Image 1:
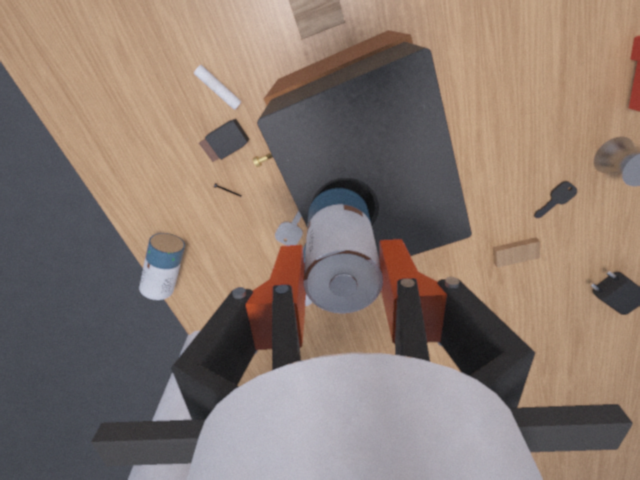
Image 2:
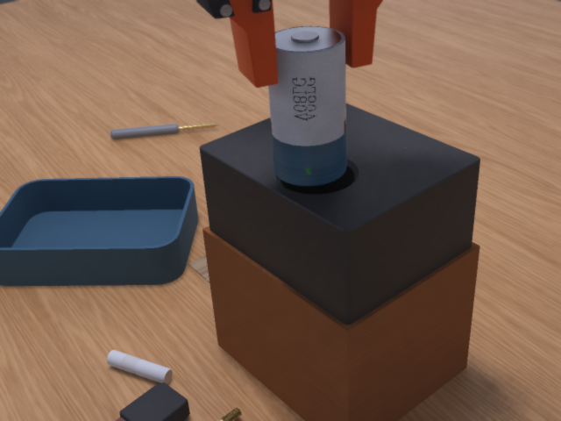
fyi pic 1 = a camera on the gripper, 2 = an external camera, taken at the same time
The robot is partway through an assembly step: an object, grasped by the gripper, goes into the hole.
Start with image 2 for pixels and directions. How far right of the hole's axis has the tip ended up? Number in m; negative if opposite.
-0.003

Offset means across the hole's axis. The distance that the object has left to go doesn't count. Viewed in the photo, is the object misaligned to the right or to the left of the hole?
Left

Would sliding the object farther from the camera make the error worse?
No

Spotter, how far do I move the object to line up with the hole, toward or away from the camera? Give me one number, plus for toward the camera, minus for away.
-3 mm

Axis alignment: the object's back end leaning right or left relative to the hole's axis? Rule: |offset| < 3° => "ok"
ok

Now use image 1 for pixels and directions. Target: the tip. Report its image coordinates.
(338, 215)

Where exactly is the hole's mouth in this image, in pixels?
(344, 209)

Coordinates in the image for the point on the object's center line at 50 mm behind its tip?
(342, 268)

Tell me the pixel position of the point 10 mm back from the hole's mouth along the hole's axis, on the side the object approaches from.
(345, 218)

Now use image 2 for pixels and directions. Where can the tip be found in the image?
(310, 168)

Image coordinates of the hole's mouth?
(317, 172)

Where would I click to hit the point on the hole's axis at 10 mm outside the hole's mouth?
(316, 153)

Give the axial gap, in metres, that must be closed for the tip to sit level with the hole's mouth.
0.004 m

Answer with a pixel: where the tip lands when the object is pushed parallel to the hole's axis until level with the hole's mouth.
(310, 176)

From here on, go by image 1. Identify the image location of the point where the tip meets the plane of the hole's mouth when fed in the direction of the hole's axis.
(337, 212)
